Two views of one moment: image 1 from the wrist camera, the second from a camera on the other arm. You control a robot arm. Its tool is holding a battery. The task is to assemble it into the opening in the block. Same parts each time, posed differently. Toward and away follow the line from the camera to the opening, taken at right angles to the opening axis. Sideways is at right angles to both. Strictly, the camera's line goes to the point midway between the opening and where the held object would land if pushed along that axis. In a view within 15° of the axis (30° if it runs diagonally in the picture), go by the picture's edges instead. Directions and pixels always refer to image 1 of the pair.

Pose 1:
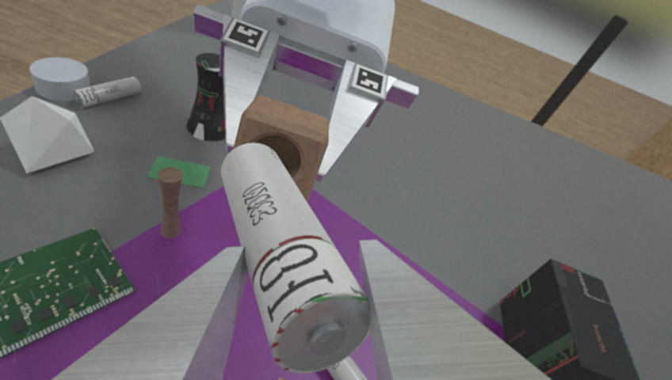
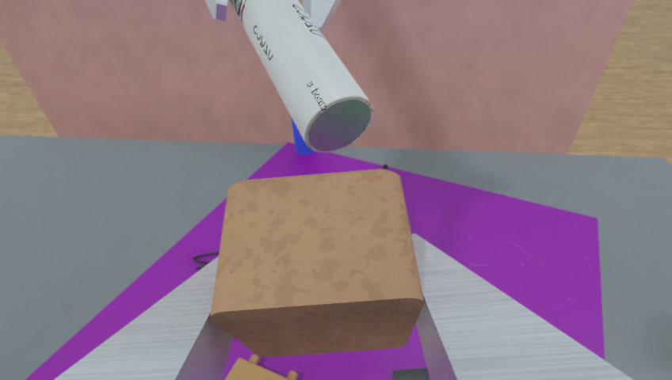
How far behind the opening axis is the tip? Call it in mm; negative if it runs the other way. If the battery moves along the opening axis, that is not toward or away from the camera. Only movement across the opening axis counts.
-3.2
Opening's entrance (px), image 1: [274, 161]
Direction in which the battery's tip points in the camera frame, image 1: [-0.38, -0.47, 0.80]

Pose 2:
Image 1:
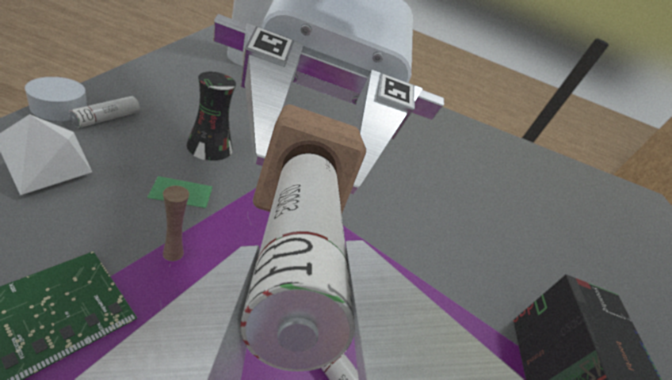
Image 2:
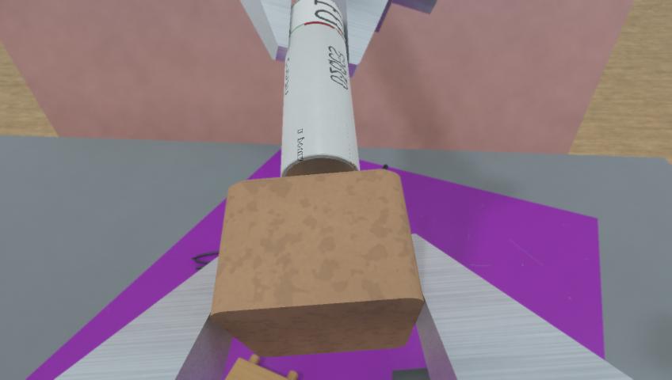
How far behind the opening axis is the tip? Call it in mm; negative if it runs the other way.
0.0
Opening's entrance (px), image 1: [309, 172]
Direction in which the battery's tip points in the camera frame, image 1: [-0.04, -0.39, 0.92]

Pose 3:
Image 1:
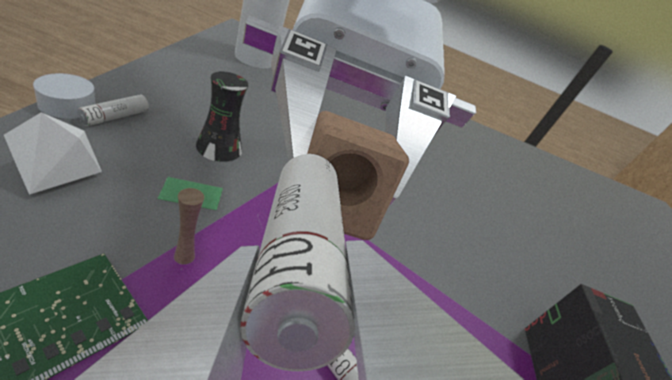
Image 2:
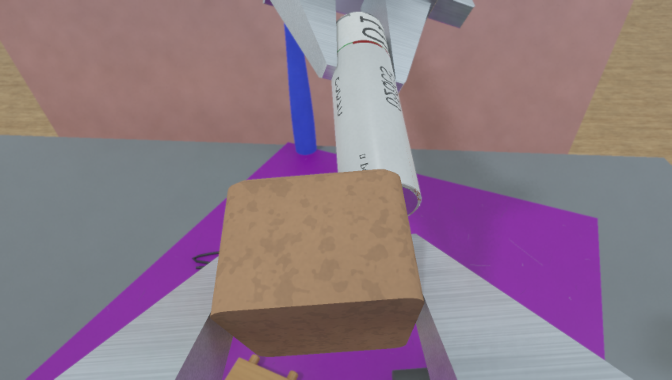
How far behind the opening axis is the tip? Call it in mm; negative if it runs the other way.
-2.3
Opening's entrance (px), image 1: [349, 182]
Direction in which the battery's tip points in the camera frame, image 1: [-0.04, -0.39, 0.92]

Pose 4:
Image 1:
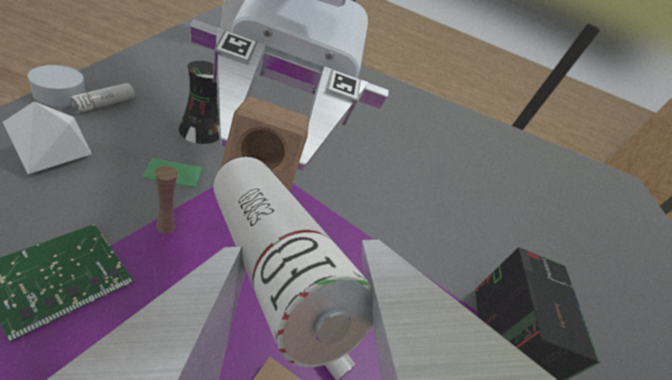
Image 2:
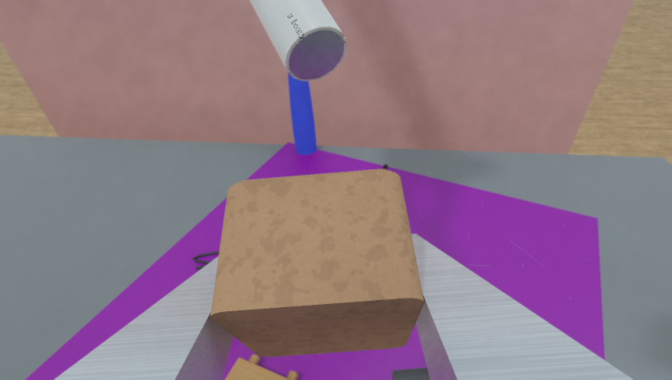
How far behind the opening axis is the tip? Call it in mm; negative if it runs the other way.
-5.6
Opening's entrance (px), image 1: [262, 152]
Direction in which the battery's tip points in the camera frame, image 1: [-0.43, -0.36, 0.83]

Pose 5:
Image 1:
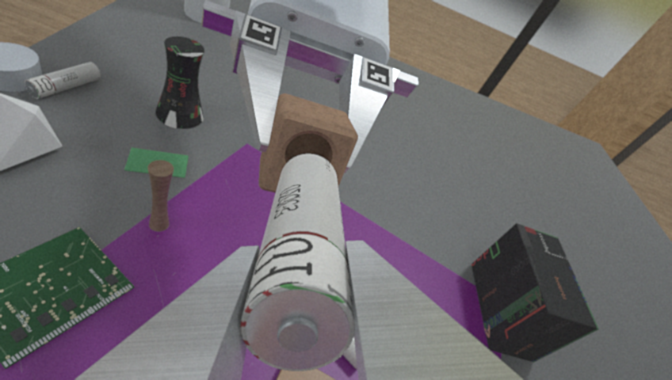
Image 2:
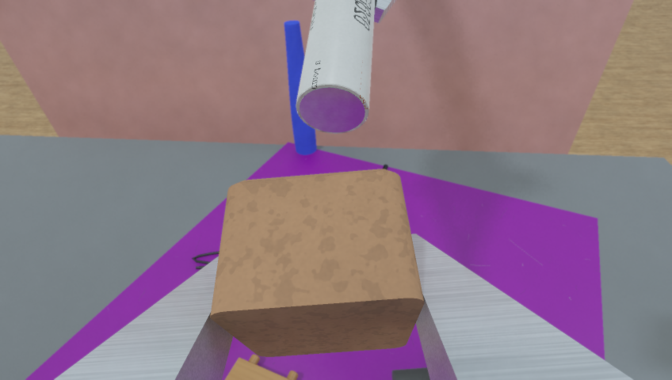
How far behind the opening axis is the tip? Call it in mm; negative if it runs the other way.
-4.7
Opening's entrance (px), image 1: [309, 157]
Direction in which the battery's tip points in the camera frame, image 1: [-0.04, -0.39, 0.92]

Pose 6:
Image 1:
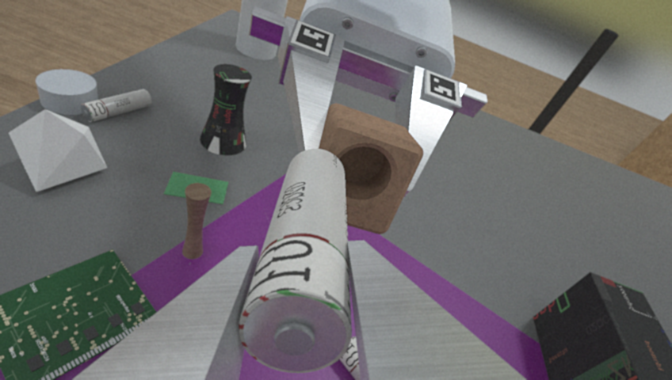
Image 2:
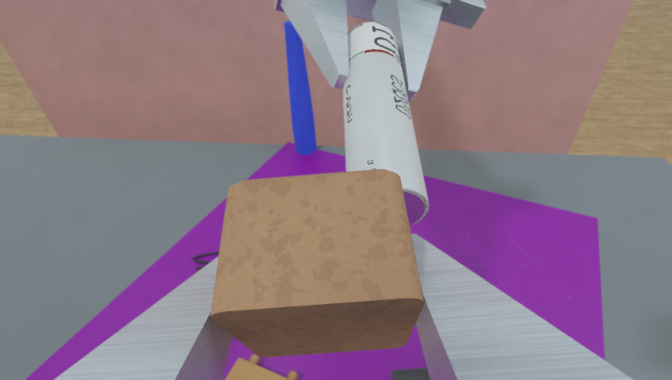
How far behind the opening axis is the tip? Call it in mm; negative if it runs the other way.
-2.8
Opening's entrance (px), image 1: [363, 176]
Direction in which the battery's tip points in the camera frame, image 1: [0.00, -0.43, 0.90]
